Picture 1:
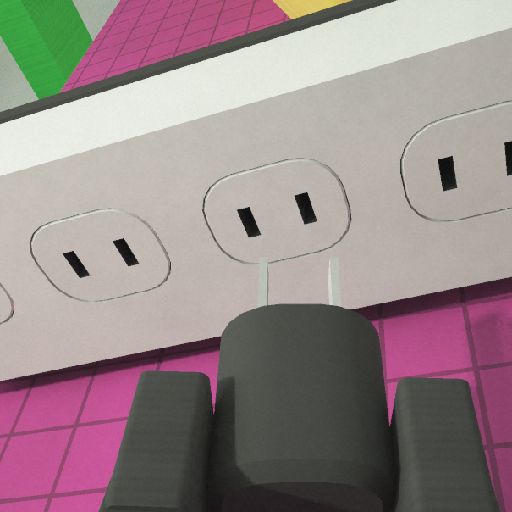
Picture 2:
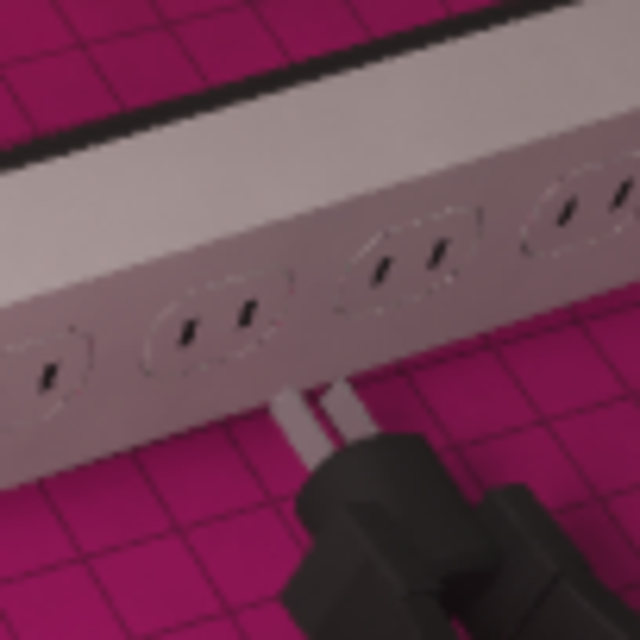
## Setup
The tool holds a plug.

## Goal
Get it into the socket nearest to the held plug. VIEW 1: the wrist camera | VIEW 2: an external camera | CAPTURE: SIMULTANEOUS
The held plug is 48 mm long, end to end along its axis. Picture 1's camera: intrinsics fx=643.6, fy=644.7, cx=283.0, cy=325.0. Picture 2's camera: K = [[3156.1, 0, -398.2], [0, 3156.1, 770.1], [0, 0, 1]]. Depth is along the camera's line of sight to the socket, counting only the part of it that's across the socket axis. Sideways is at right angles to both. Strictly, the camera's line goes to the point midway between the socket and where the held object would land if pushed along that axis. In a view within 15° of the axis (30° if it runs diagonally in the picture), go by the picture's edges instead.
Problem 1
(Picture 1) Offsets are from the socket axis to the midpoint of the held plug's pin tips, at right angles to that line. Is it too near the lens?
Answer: Yes
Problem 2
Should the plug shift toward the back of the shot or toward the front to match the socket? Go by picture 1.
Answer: Toward the back
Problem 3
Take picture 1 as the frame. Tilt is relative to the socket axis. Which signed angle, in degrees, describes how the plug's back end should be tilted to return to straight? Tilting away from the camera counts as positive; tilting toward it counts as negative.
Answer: -4°
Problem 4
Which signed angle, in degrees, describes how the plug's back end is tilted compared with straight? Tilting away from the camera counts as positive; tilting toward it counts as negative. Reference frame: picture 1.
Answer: +4°
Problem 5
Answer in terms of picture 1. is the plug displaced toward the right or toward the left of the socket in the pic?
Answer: toward the right
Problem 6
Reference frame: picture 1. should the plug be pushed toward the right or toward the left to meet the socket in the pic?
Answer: toward the left
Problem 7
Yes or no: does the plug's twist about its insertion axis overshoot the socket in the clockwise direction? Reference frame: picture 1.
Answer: Yes
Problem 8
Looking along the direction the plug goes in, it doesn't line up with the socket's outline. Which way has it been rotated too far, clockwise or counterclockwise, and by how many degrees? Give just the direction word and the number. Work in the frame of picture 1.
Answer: clockwise 17
